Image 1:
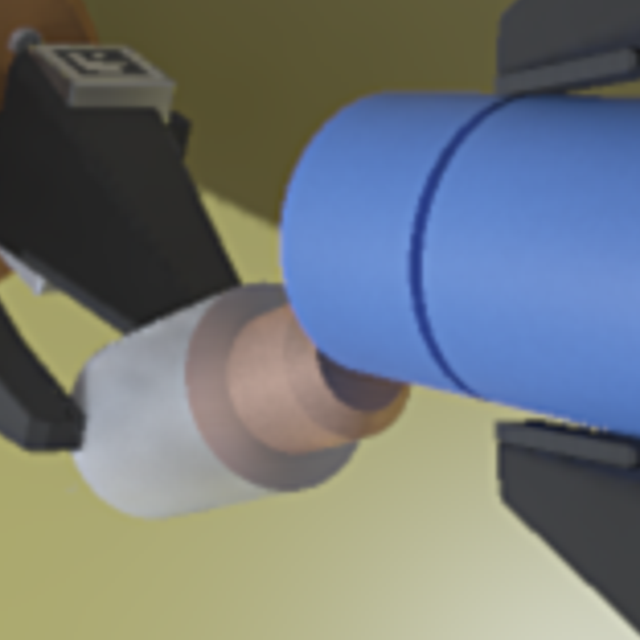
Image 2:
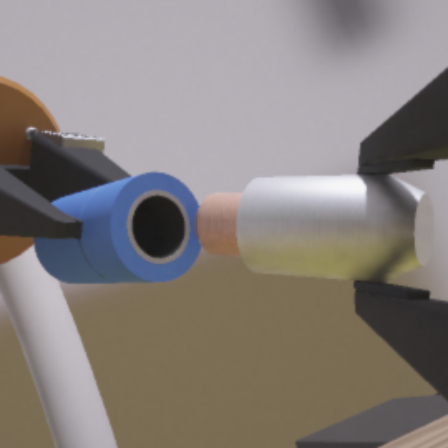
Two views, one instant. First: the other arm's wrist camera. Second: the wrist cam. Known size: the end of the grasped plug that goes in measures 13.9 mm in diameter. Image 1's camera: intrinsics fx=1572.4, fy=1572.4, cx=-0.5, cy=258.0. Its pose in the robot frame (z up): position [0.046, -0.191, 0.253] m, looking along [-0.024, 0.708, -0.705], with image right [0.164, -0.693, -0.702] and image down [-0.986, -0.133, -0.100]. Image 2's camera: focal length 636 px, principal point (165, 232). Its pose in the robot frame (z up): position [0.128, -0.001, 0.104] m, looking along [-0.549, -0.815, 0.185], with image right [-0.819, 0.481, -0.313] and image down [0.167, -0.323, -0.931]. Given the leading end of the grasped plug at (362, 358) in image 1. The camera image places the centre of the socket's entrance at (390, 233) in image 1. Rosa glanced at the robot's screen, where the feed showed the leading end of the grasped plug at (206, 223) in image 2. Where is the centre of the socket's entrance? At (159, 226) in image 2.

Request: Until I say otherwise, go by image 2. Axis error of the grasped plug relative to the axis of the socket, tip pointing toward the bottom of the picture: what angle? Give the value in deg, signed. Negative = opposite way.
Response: -8
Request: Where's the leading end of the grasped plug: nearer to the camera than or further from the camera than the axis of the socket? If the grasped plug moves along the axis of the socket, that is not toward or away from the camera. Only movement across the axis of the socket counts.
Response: Further
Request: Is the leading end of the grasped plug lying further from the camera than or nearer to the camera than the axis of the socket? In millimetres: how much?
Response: Further, 11 mm
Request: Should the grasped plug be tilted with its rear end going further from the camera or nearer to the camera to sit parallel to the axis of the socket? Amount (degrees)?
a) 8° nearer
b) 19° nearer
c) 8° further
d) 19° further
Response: b
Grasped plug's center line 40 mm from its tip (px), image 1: (154, 424)
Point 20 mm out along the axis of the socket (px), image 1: (247, 215)
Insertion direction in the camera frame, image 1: [0.49, 0.10, -0.86]
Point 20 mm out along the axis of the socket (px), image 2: (213, 218)
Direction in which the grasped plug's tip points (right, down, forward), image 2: [-0.80, -0.03, 0.60]
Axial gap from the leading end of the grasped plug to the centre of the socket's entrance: 2 mm
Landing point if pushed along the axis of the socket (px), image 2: (200, 224)
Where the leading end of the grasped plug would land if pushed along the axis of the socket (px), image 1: (380, 362)
